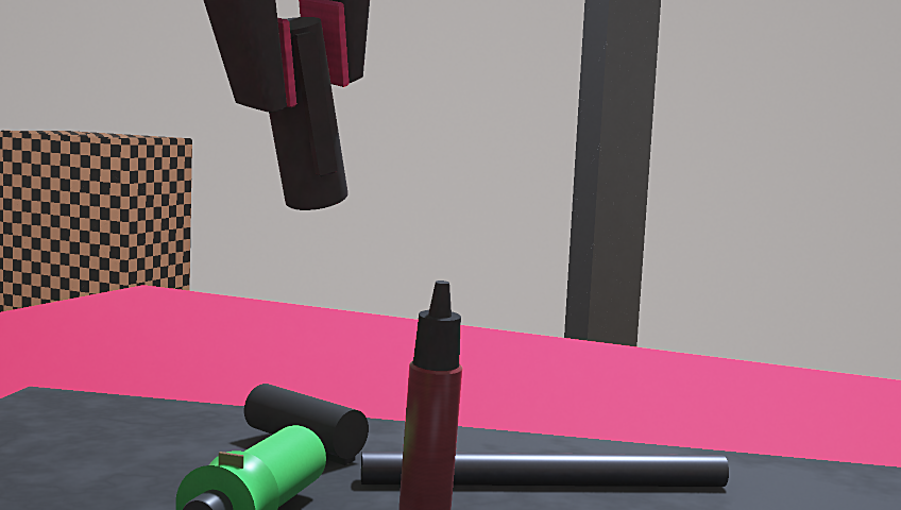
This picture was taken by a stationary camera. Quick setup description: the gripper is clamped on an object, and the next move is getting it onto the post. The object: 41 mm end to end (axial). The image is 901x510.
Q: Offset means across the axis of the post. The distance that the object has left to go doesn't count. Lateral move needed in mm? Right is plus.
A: 30.9 mm

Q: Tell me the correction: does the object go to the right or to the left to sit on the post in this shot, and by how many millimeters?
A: To the right, 30.9 millimeters

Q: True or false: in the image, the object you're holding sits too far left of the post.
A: True

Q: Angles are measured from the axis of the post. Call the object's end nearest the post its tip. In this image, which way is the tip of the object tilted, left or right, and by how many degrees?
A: Right, 11.2 degrees

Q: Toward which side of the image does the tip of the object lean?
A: Right

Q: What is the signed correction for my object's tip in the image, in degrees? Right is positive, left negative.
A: -11.2°

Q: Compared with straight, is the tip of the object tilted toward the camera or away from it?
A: The tip is tilted 11.2° away from the camera.

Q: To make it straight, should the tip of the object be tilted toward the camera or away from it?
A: The tip should be tilted 11.2° toward the camera.
